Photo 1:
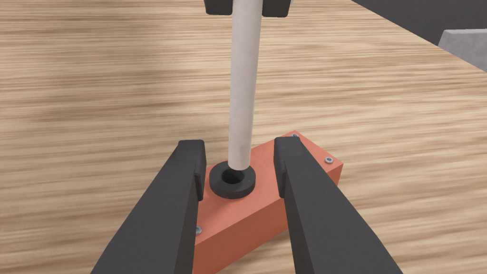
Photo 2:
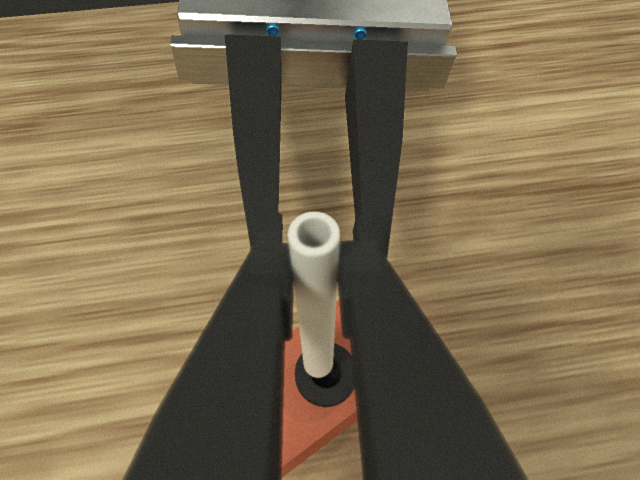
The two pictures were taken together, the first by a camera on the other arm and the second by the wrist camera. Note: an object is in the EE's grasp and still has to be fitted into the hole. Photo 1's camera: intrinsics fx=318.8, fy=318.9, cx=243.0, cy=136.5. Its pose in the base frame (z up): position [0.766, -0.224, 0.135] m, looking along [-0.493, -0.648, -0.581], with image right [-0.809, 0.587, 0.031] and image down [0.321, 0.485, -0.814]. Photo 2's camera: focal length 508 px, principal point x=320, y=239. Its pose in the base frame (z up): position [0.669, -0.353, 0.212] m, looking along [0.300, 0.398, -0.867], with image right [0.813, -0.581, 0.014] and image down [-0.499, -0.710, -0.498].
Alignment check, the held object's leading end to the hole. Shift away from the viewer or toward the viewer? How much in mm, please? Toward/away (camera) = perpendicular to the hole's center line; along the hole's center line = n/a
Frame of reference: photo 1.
1 mm away
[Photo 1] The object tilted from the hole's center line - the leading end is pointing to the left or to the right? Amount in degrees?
1 deg left
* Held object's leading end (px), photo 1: x=238, y=163
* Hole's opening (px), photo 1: x=232, y=175
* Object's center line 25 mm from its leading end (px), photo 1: x=241, y=116
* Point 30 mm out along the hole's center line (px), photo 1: x=233, y=122
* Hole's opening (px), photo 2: x=325, y=372
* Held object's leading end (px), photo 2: x=318, y=362
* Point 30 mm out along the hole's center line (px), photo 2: x=328, y=345
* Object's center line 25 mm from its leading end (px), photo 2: x=317, y=338
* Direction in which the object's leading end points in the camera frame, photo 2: [0.00, 0.50, 0.87]
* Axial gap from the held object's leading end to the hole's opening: 8 mm
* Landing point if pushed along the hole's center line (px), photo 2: x=318, y=369
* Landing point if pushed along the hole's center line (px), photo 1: x=238, y=176
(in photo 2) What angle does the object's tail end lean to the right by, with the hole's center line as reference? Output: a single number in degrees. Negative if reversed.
-1
